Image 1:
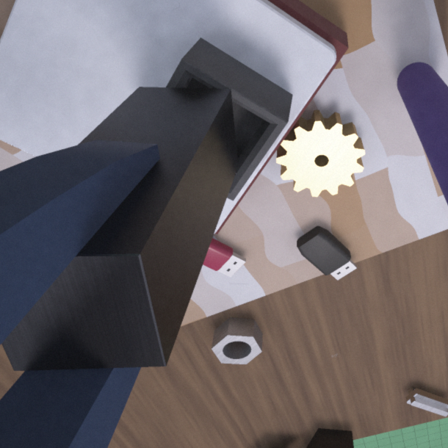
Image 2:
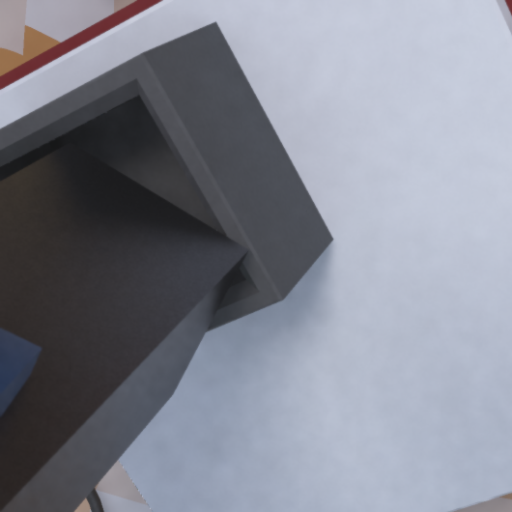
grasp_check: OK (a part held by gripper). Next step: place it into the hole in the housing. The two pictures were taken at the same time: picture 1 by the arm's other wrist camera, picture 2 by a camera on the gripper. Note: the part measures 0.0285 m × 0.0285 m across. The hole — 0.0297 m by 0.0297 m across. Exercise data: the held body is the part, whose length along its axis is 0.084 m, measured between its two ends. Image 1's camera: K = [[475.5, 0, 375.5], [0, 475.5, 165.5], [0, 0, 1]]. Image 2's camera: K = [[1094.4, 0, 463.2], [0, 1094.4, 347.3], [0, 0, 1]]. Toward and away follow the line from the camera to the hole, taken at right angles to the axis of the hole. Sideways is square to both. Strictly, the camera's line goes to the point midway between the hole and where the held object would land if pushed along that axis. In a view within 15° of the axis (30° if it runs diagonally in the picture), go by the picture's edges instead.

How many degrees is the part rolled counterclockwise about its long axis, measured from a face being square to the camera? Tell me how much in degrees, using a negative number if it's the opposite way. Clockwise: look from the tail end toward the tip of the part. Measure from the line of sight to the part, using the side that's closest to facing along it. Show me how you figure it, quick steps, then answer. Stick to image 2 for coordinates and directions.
Across its tip, its midline runs from (38, 222) to (210, 324)
Square to the camera, that would run from (54, 199) to (192, 345)
So it's rolled about 20° counterclockwise
=> 20
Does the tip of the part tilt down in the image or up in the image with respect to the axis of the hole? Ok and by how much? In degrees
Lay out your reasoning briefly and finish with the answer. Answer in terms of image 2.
Tip at (125, 274)
20 mm back along its center line: (57, 331)
If it were straight, that would be at (56, 329)
The difference has a component of 2.4 px down in the image
At about 7.92 px/mm, that's 2.4 / 7.92 = 0.3 mm
Its tail end leans asin(0.3 / 20) = 1° that way, so its tip points up in the image
=> Up, 1°
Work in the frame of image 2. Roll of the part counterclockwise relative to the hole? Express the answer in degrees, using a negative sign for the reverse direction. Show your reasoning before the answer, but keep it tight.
Across its tip, its midline runs from (38, 222) to (210, 324)
Matched to the hole, that would run from (70, 187) to (176, 355)
So it's rolled about 33° counterclockwise
=> 33
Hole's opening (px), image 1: (209, 136)
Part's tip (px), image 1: (191, 128)
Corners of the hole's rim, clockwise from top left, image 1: (188, 78), (269, 125), (227, 187), (148, 146)
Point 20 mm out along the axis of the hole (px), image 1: (195, 164)
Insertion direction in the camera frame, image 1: [-0.09, -0.49, 0.87]
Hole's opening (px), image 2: (107, 232)
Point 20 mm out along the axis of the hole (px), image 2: (35, 284)
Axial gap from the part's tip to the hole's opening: 1.3 mm
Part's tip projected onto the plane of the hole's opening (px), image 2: (129, 270)
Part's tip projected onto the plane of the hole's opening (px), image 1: (192, 126)
